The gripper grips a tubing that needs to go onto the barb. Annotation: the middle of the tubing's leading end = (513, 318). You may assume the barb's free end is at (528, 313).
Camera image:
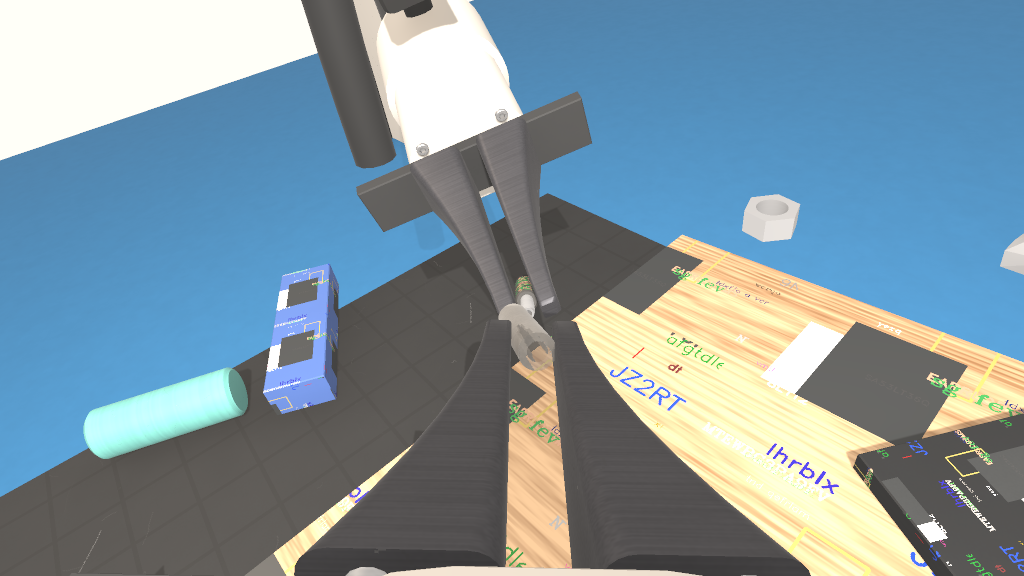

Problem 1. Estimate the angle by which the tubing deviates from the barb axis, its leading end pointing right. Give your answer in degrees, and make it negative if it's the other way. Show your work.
Leading end at (513, 318)
30 mm back along its center line: (531, 342)
If it were straight, that would be at (512, 343)
The difference has a component of 18.3 px right
At about 4.28 px/mm, that's 18.3 / 4.28 = 4.3 mm
Its rear end leans asin(4.3 / 30) = 8° that way, so its leading end points left
Answer: -8

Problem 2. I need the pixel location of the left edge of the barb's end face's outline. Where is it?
(522, 313)

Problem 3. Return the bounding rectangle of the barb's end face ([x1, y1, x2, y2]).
[522, 308, 534, 319]

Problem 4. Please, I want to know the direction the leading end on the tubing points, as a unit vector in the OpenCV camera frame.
[-0.14, -0.14, 0.98]

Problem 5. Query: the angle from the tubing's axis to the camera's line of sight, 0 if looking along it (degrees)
14

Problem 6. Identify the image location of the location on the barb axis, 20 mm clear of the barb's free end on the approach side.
(530, 328)

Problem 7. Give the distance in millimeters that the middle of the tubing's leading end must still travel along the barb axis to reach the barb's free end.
Unclear when looking along the axis: roughly 0 to 10 mm. A look from the side would settle it.

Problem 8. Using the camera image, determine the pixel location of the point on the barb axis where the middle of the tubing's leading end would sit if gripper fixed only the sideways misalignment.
(528, 315)

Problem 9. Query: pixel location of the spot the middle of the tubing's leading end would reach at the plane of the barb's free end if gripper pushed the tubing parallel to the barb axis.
(513, 316)

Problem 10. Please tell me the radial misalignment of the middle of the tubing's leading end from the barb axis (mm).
4.5
